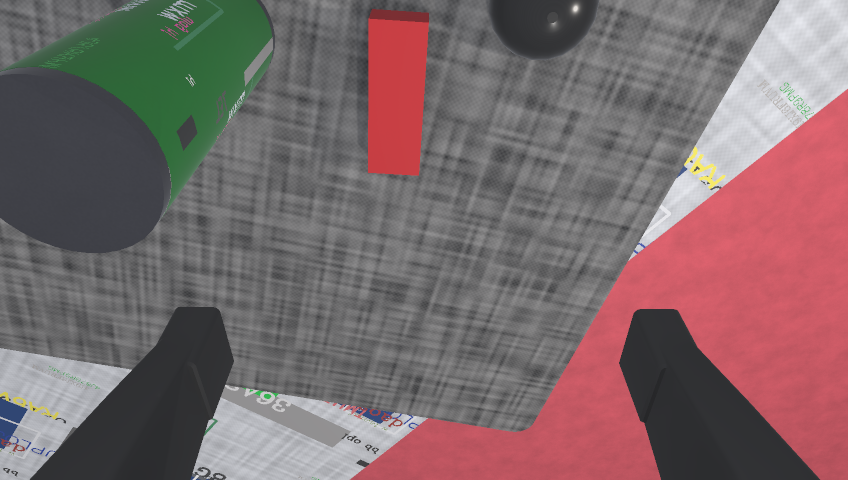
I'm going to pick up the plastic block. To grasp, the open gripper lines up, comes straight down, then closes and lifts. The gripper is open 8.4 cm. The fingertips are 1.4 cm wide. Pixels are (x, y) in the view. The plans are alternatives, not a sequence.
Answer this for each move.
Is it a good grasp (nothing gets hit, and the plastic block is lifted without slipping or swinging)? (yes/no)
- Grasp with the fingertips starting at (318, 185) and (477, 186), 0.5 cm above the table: no
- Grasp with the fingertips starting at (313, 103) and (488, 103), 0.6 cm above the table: yes
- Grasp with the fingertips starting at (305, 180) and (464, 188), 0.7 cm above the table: no
